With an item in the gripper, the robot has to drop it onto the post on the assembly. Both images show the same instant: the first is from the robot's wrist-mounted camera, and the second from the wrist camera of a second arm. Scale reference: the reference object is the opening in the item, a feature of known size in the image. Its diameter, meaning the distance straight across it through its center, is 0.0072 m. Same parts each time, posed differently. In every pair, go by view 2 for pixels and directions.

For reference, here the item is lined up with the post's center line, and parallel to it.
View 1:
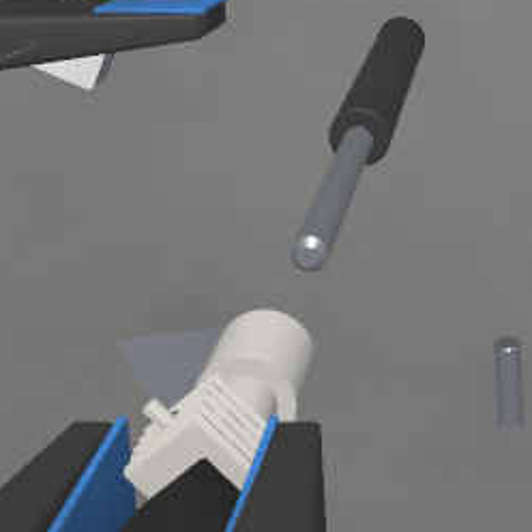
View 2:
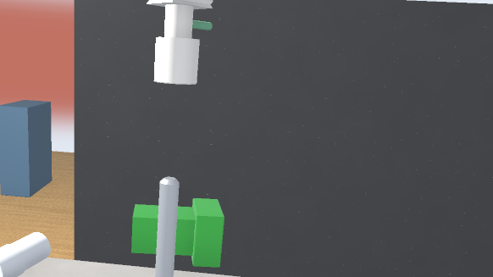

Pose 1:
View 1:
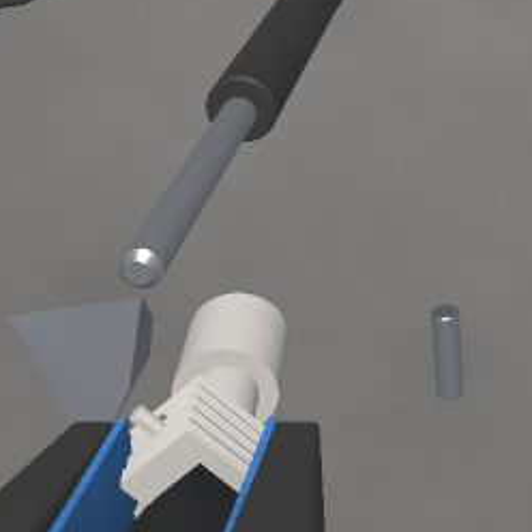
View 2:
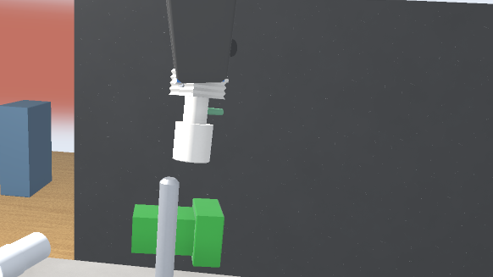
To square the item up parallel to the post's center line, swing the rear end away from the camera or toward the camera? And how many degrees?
6° toward
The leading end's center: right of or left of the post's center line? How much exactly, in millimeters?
7.4 mm right
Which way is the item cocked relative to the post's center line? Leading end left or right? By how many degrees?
2° left
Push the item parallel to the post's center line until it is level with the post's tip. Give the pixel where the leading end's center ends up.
(190, 168)
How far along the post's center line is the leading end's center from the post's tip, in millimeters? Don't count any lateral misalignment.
3.4 mm

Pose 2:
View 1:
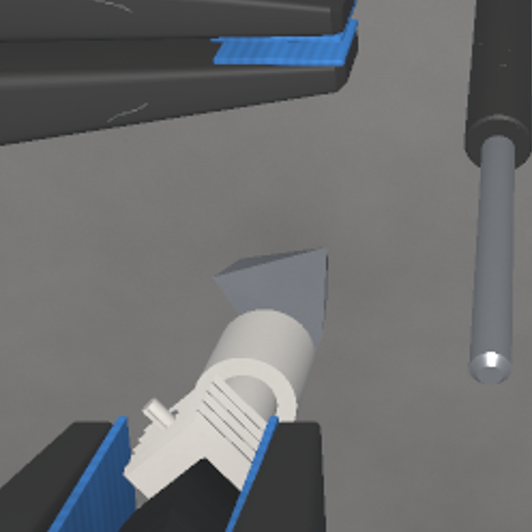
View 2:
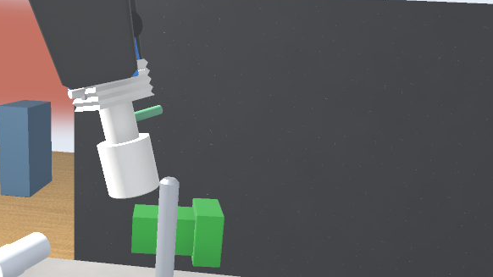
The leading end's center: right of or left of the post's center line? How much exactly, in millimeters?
10.7 mm left
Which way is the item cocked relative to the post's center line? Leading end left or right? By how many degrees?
15° right
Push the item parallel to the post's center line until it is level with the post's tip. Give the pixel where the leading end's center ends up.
(134, 208)
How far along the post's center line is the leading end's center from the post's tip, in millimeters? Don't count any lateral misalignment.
5.7 mm

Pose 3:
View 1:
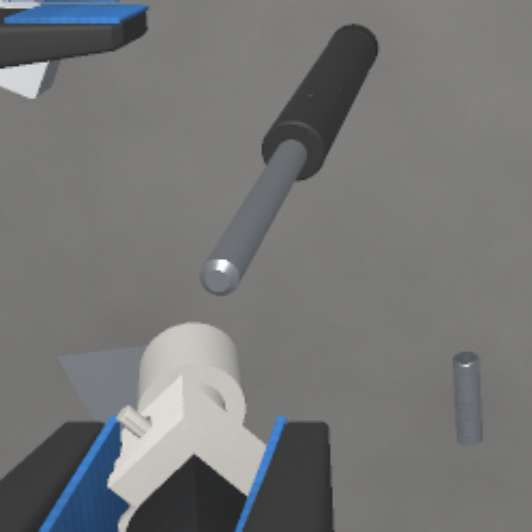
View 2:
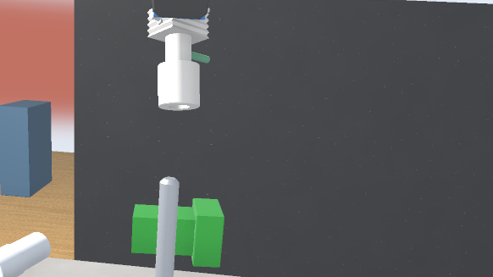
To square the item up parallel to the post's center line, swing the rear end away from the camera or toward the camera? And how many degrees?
17° toward
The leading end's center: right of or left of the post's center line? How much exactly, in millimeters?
1.8 mm right
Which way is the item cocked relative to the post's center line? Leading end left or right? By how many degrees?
4° right
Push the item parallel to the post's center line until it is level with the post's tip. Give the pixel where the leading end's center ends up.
(174, 176)
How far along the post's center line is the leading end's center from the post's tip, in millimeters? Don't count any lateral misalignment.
25.0 mm

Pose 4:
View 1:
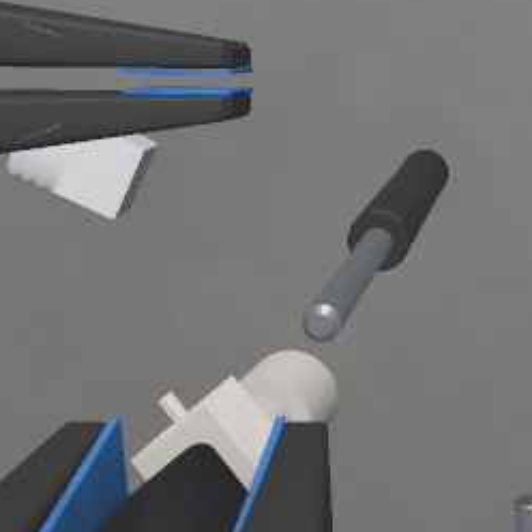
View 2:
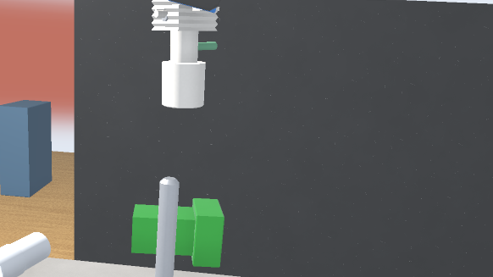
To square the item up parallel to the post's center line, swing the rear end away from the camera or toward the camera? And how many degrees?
4° away
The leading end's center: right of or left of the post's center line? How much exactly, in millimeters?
3.0 mm right
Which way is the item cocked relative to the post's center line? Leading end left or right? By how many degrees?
2° right
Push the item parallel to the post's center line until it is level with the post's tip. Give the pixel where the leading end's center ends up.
(178, 177)
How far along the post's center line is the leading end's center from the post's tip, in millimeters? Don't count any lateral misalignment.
25.9 mm
